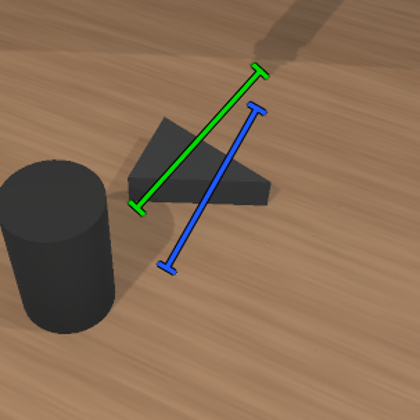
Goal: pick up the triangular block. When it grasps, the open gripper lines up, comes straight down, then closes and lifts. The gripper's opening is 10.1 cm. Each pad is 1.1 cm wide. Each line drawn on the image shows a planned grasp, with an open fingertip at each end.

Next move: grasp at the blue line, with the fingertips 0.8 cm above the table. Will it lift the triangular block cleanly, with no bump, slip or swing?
Yes.
